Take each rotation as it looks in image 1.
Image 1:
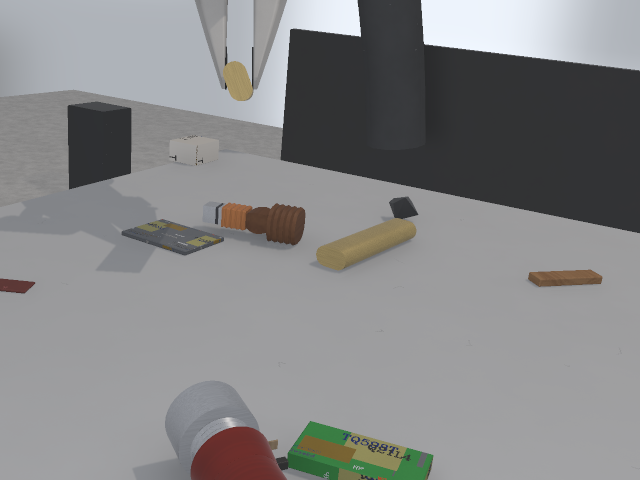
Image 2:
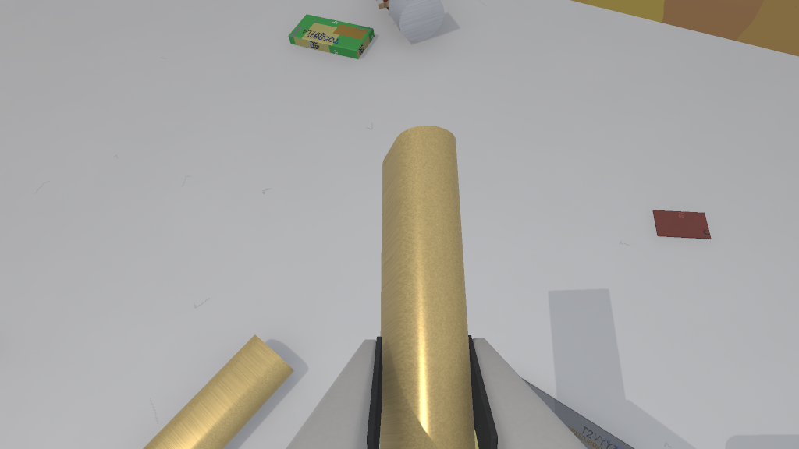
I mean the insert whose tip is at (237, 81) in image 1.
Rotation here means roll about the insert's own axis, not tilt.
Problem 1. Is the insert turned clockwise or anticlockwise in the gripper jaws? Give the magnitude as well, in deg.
anticlockwise, 20°
